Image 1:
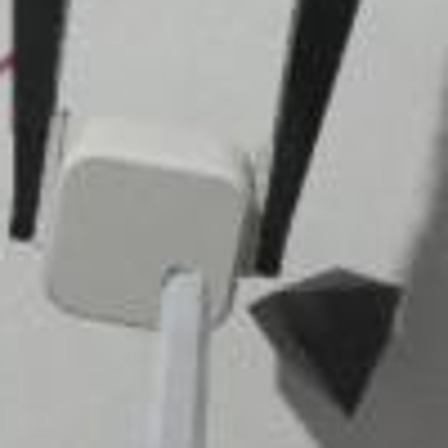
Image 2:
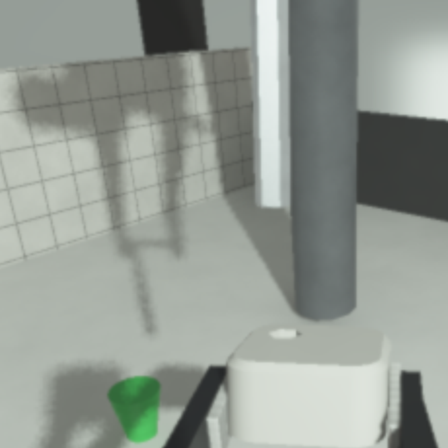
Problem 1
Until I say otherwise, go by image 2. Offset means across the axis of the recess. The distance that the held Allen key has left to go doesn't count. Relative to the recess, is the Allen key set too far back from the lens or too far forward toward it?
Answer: Too far forward toward the lens, 12.5 mm.
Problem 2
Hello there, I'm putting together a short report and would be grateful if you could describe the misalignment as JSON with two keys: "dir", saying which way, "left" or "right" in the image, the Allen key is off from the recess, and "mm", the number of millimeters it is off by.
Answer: {"dir": "left", "mm": 2.3}
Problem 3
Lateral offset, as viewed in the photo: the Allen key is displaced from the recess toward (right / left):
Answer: Left
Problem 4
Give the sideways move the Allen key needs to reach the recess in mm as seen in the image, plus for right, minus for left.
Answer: +2.3 mm
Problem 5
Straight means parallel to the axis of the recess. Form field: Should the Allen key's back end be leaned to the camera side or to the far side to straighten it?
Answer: The back end should be leaned 3° to the far side.
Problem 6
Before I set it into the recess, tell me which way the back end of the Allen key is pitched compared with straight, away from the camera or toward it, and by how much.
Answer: Toward the camera by 3°
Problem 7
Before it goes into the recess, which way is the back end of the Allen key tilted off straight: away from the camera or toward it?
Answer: The back end is tilted 3° toward the camera.
